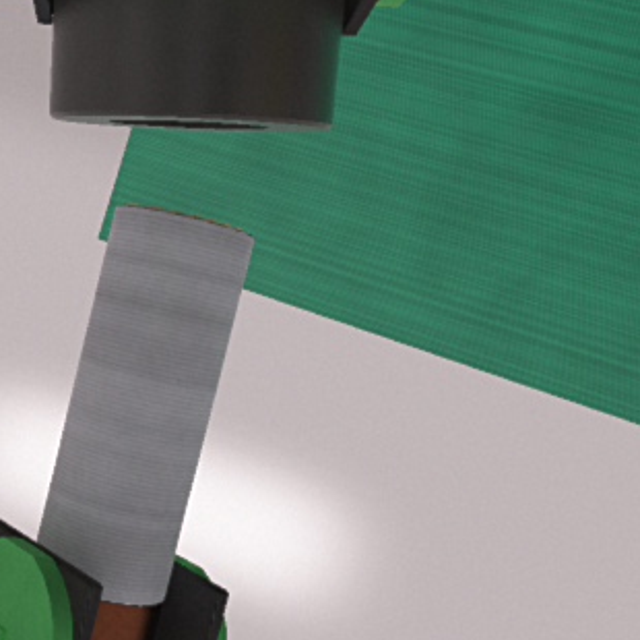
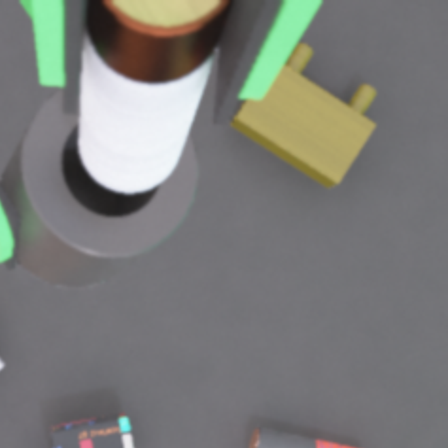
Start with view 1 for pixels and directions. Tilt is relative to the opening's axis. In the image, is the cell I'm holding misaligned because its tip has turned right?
Yes

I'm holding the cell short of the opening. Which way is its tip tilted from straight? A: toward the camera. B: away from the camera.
B
